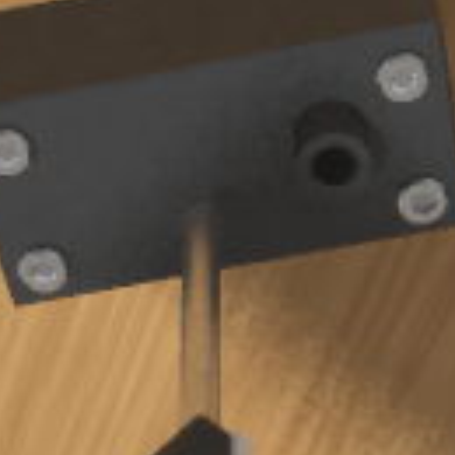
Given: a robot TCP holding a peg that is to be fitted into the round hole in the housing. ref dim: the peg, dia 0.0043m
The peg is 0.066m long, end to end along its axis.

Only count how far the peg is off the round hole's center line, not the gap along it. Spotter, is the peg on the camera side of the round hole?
No
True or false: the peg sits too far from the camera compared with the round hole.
True
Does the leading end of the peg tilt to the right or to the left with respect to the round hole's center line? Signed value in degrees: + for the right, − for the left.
0
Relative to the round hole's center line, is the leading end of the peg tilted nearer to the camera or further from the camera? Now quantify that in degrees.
0 degrees
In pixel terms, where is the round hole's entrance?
[334, 168]
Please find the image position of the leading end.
[202, 219]
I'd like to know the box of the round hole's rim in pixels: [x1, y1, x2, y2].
[312, 148, 356, 188]
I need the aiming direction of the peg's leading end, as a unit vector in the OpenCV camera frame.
[-0.07, -0.60, 0.79]
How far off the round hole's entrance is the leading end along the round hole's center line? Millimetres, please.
1 mm
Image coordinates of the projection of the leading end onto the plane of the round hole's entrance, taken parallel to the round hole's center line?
[202, 213]
